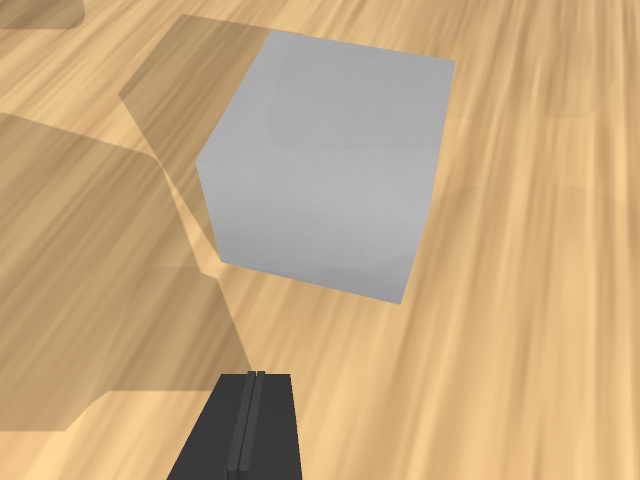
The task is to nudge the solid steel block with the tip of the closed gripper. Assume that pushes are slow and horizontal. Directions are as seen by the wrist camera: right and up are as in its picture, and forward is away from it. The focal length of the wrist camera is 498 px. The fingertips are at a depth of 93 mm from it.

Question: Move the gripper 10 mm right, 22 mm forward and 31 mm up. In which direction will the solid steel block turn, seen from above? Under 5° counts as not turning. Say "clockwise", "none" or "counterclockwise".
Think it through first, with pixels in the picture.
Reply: The push goes from (257, 400) to (311, 236).
In the picture, it goes mostly up.
The center of mass is at (334, 164). Projected to the push's height, it's at (333, 181).
The push's line passes through the center of mass.
Pushing up, through the center of mass, slides it with almost no turn.
Answer: none

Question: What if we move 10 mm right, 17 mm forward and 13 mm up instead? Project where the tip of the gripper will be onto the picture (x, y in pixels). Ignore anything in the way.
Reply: (314, 314)
